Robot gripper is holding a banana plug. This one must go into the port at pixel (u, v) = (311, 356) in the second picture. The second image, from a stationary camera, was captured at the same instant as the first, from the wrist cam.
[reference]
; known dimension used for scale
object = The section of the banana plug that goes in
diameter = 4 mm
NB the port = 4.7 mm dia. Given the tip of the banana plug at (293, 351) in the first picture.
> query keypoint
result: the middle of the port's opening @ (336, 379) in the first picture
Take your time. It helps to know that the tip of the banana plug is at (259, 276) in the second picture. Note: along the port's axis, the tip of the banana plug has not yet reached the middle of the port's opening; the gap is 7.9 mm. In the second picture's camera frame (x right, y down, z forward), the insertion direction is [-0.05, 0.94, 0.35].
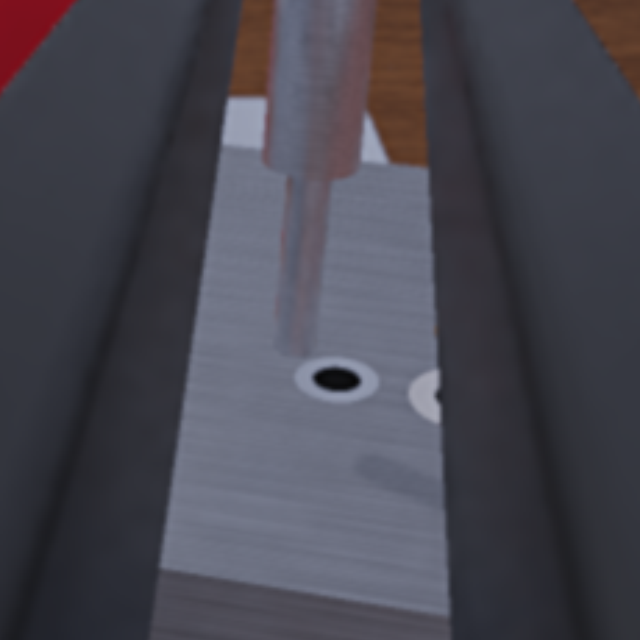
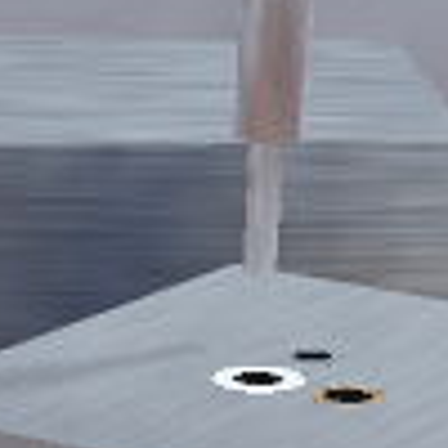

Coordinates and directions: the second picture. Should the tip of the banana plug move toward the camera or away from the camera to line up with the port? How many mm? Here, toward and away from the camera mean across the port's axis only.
toward, 7 mm

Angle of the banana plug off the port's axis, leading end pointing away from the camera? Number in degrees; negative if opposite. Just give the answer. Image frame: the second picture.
4

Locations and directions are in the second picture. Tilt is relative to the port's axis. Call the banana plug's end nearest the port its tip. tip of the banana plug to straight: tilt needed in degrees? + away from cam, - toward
-4°

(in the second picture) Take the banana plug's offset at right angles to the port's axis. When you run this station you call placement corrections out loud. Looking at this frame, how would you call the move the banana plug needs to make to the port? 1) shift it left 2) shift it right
2

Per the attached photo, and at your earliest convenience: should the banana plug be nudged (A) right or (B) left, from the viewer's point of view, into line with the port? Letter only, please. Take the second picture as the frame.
A

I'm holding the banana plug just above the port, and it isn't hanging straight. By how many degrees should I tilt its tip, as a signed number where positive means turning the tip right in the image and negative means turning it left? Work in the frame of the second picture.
3°
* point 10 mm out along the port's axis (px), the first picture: (342, 286)
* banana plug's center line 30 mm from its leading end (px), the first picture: (323, 29)
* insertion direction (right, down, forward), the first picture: [-0.03, 0.94, 0.33]
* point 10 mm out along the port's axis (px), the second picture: (313, 276)
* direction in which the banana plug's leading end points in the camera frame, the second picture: [-0.10, 0.91, 0.40]
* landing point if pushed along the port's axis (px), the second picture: (258, 339)
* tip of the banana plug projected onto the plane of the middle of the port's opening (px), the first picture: (290, 428)

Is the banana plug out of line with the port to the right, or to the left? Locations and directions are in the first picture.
left

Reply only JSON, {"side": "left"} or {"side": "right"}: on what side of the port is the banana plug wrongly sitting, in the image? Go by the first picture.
{"side": "left"}
